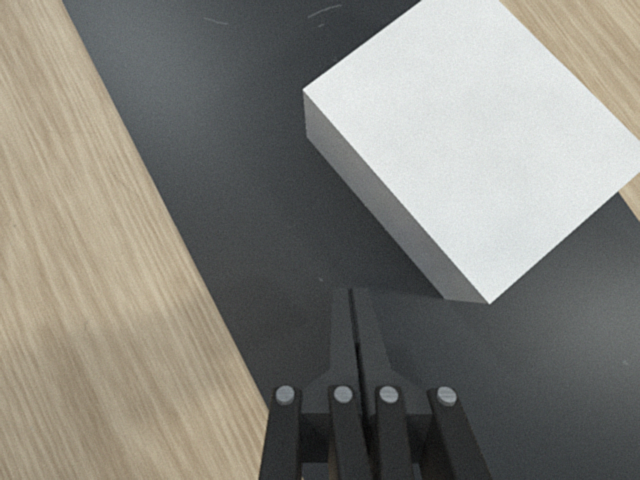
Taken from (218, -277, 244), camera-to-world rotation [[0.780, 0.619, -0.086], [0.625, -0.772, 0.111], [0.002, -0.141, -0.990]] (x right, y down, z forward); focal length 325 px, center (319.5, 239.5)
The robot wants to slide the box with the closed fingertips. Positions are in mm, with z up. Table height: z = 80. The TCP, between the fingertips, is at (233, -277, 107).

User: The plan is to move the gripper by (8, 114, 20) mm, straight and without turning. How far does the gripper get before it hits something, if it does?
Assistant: About 31 mm
